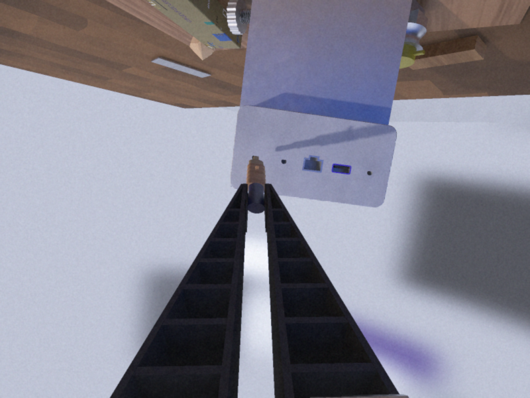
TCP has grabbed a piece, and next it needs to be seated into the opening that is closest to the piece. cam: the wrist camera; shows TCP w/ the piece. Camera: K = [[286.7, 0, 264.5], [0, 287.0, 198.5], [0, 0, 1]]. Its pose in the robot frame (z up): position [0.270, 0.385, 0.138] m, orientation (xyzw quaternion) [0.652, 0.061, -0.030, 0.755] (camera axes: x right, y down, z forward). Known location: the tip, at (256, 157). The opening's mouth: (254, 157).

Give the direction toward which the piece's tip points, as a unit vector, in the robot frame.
[-0.04, -0.94, -0.33]
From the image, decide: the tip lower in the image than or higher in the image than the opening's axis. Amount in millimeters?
0.1 mm higher
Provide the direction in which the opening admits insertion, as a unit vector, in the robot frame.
[0.00, -1.00, 0.00]
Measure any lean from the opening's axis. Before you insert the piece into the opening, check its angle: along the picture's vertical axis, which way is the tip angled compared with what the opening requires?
Up
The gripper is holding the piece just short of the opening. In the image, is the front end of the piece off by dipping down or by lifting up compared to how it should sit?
up
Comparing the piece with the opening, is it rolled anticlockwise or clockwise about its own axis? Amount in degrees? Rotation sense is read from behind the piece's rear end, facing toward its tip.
Can't tell exactly from this view: probably between 39° clockwise and 6° anticlockwise. A closer look or another angle would help.
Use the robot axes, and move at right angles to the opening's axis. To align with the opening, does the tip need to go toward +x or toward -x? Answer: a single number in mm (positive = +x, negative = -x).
-1.0
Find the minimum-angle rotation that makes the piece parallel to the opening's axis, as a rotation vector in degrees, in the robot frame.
[-19, 0, 2]
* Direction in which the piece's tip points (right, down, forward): [-0.03, -0.47, 0.88]
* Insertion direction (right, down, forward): [-0.03, -0.15, 0.99]
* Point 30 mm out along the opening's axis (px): (254, 157)
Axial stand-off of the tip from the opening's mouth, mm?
Unclear when looking along the axis: probably 0 to 18 mm. A look from the side would settle it.
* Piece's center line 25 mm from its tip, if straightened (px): (256, 157)
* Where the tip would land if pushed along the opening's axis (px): (256, 157)
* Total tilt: 20°
